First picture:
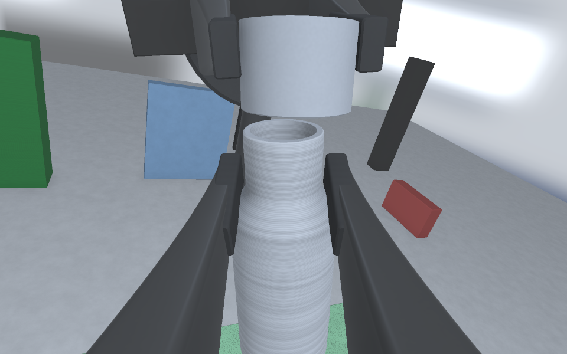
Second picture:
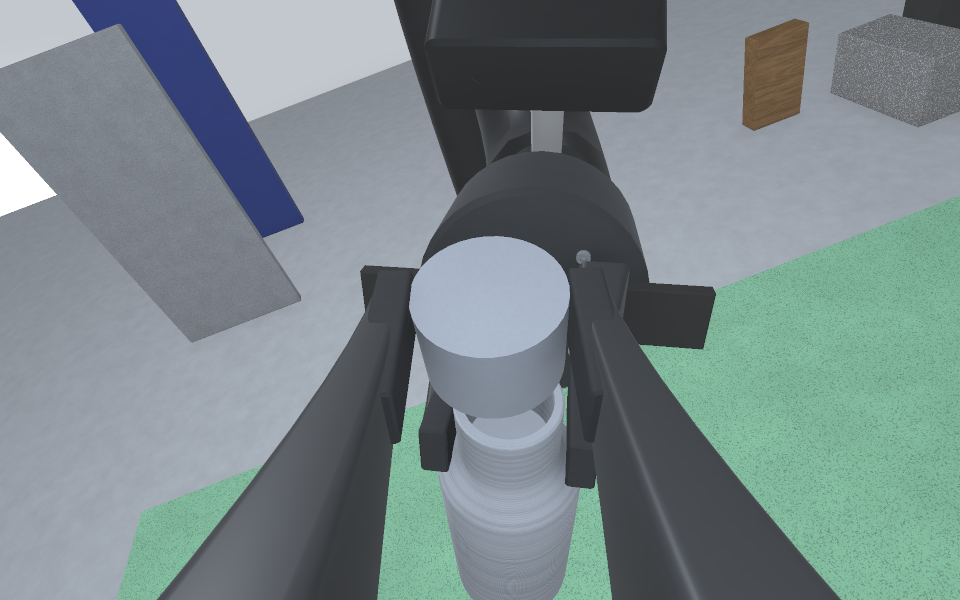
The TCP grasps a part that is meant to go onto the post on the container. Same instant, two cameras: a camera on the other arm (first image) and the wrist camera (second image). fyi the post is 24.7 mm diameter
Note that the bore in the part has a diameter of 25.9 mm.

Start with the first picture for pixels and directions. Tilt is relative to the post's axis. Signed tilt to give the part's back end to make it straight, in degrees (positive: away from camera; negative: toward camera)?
-5°

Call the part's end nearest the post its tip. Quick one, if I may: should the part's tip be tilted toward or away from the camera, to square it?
Away

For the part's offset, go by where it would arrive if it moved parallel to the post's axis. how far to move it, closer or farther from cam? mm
farther, 5.2 mm
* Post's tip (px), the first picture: (283, 129)
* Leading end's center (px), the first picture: (295, 108)
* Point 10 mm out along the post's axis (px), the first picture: (283, 95)
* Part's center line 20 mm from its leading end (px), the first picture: (298, 29)
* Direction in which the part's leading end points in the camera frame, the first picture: [-0.02, 0.94, 0.35]
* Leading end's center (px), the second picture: (494, 356)
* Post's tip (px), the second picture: (508, 398)
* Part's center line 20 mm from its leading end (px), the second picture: (489, 296)
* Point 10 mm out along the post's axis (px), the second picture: (507, 370)
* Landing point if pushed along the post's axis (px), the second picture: (495, 377)
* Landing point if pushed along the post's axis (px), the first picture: (295, 134)
